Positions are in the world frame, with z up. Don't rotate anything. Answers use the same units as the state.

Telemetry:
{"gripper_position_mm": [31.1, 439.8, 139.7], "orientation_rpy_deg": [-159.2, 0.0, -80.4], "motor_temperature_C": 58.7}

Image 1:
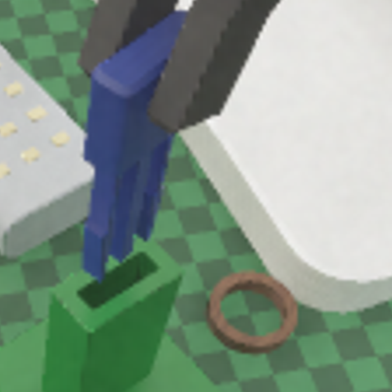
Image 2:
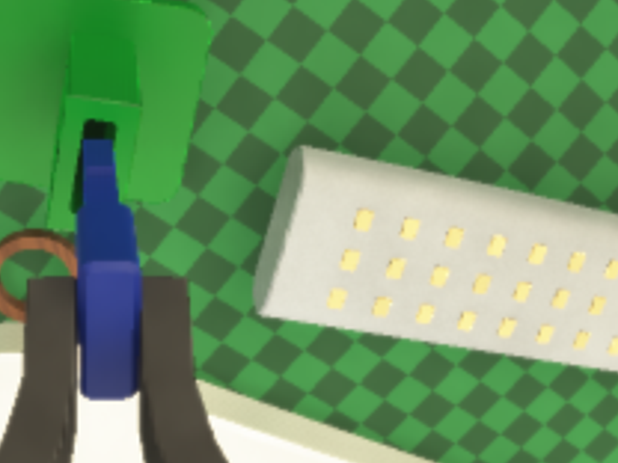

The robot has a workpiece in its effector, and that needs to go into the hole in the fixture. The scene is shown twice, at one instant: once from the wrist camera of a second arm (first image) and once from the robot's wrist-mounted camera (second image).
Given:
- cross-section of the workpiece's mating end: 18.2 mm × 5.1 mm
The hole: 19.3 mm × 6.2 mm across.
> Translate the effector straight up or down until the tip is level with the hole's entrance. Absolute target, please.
[31.1, 439.8, 129.4]
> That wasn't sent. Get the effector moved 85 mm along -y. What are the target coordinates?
[31.1, 354.8, 139.7]
